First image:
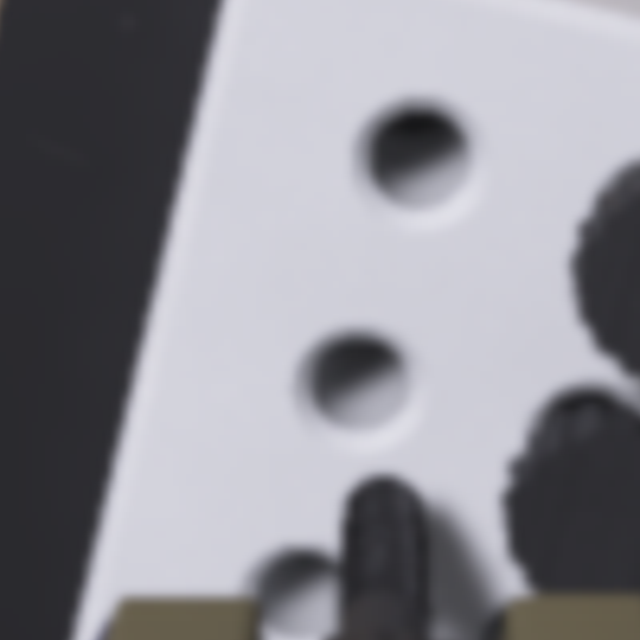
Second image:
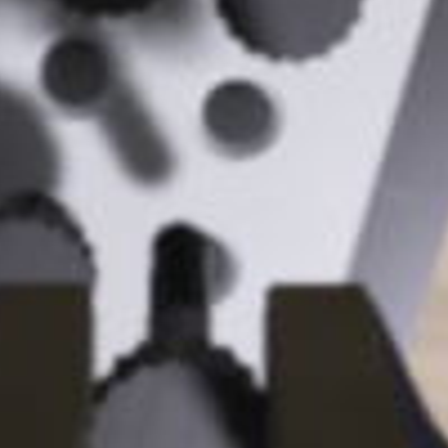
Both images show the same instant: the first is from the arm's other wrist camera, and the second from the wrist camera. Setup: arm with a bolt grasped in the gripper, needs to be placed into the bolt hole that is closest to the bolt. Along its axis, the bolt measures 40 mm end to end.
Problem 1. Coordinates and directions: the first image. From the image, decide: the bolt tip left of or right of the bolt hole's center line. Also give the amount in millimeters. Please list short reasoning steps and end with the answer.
Leading end at (383, 510), bolt hole at (360, 390)
Gap along the axis ≈ 8.6 mm
Pushed straight in, it lands at (382, 465)
Its miss has a component of 22.1 px right
Scale that way ≈ 13.74 px/mm
Offset = 22.1 / 13.74 = 1.6 mm
=> 1.6 mm right
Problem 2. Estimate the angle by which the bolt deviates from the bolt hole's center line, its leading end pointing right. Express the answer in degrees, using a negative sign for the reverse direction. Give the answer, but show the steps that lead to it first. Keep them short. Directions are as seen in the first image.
Leading end at (383, 510)
10 mm back along its center line: (383, 567)
If it were straight, that would be at (384, 569)
The difference has a component of 1.1 px left
At about 15.21 px/mm, that's 1.1 / 15.21 = 0.1 mm
Its tail end leans asin(0.1 / 10) = 1° that way, so its leading end points right
=> 1
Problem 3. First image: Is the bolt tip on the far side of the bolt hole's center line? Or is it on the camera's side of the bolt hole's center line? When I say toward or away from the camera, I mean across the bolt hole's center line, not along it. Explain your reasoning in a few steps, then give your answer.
The first image: leading end at (383, 510), bolt hole at (360, 390)
The second image: leading end at (179, 246), bolt hole at (195, 267)
Let g be the gap along the axis, d the offset away from the first image's camera, and s the offset to the right in the first image
s ≈ 1.6 mm
In the first image it looks 8.4 mm out along the axis: 0.34 g + 0.94 d - 0.01 s = 8.4
In the second image it looks -2.1 mm out along the axis: 0.38 g - 0.92 d = -2.1
Solving: g = 8.6 mm, d = 5.8 mm
=> Far side
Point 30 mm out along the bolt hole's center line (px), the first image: (358, 559)
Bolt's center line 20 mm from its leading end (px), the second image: (179, 334)
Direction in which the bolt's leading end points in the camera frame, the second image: [0.00, -0.30, 0.95]
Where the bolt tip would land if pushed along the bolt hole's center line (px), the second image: (180, 215)
